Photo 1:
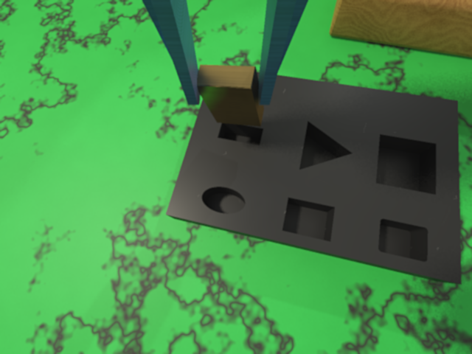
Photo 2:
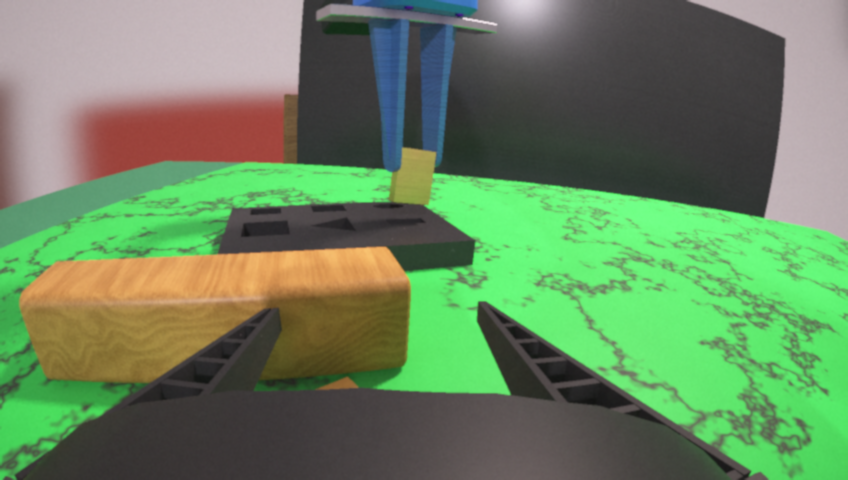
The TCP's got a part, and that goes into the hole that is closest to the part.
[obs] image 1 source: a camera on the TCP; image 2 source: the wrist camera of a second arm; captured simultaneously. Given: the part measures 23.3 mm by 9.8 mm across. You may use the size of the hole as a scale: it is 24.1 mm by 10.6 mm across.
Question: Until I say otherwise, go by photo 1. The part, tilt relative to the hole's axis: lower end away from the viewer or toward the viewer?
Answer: Away
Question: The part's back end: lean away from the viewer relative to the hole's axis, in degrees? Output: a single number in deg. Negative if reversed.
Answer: -2.7
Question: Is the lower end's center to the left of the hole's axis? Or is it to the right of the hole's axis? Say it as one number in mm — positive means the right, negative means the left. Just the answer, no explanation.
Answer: +1
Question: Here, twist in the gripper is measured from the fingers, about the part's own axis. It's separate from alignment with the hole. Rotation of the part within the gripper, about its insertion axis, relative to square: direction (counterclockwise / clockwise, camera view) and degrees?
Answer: clockwise, 11.1°
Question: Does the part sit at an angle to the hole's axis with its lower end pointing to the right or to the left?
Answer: Right
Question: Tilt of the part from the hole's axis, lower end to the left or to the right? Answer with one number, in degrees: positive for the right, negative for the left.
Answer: +7.7
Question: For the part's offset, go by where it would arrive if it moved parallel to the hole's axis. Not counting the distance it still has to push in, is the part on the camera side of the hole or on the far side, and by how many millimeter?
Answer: On the far side, 3 mm.
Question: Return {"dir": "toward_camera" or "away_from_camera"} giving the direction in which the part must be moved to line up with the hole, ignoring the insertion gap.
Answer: {"dir": "toward_camera"}
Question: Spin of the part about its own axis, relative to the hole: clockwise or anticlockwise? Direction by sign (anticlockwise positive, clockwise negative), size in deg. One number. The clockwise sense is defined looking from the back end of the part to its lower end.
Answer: +1.9
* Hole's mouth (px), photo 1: (240, 133)
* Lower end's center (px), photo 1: (240, 116)
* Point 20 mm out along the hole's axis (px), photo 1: (238, 113)
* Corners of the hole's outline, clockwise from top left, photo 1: (222, 121), (263, 128), (259, 145), (217, 137)
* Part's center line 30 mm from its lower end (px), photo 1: (226, 80)
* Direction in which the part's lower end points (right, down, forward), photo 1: [0.20, 0.25, 0.95]
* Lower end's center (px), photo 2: (408, 202)
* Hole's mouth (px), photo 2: (405, 221)
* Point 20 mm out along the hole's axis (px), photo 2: (407, 190)
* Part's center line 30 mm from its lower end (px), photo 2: (415, 154)
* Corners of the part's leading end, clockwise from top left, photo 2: (388, 200), (422, 202), (428, 205), (393, 202)
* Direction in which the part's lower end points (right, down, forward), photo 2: [-0.13, 0.97, 0.20]
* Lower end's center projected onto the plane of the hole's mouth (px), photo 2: (407, 222)
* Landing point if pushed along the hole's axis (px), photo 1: (241, 128)
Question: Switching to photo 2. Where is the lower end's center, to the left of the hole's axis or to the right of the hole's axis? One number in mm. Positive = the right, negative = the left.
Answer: +1
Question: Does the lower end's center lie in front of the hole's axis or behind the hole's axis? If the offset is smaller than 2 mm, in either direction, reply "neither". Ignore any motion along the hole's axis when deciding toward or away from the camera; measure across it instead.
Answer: In front
